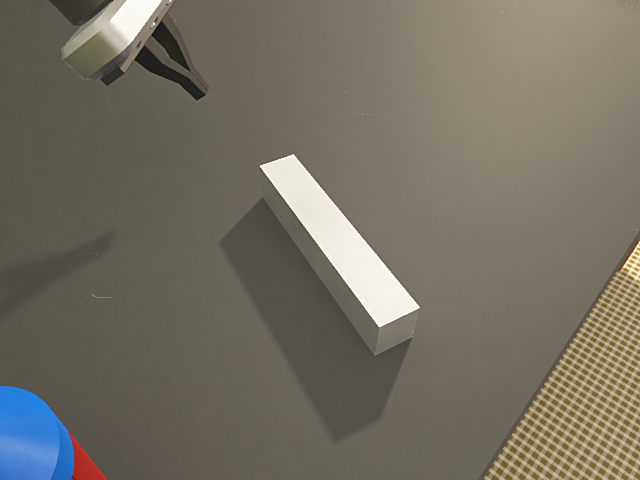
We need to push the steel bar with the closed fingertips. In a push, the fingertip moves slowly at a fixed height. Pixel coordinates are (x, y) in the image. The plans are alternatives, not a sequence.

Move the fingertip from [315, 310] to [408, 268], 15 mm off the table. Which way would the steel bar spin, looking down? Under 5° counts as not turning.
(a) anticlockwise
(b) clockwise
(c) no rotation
a

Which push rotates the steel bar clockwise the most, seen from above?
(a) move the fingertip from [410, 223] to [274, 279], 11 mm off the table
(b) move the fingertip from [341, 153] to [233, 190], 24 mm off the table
(a)

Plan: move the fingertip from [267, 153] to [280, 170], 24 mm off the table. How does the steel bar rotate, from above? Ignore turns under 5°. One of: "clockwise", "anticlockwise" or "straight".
straight

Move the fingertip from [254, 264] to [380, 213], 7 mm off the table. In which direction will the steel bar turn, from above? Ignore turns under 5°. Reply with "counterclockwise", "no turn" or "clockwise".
clockwise

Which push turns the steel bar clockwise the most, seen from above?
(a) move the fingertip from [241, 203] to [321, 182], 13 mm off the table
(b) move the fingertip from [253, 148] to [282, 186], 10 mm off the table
(a)

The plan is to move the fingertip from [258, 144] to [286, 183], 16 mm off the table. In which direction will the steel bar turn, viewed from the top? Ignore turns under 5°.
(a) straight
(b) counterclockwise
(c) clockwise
a

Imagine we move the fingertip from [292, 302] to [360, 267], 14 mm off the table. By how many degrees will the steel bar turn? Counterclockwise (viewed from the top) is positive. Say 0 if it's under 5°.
18

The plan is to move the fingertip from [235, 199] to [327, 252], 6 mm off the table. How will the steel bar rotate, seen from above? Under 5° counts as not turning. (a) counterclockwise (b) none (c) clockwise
c

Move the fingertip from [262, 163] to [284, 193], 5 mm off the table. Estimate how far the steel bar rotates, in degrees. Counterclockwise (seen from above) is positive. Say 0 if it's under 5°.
0
